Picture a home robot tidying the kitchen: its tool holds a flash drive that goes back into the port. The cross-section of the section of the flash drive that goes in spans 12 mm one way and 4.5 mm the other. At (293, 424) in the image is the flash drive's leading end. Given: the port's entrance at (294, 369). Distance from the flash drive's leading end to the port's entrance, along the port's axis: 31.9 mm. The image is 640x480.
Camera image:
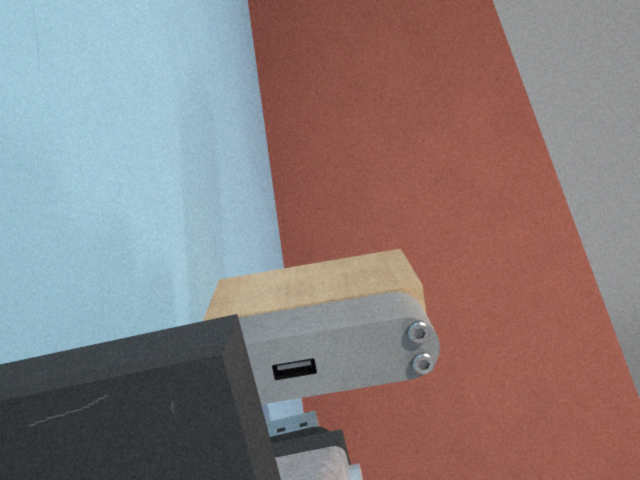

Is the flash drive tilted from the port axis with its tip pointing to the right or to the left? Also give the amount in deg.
3° left

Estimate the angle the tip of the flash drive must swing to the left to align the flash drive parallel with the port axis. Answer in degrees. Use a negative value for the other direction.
-3

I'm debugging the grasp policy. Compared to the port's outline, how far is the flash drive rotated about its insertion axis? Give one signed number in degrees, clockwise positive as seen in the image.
-3°

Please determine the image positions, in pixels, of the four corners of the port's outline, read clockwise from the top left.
(271, 365), (314, 357), (317, 373), (274, 380)

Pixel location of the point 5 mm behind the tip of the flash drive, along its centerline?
(294, 434)

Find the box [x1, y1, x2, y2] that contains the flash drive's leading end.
[266, 409, 319, 438]

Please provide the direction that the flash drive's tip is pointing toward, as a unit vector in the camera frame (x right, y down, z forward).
[-0.07, -0.23, 0.97]

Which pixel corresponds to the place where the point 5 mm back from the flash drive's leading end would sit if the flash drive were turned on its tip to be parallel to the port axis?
(293, 434)

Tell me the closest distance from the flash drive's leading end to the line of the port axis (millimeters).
0.1
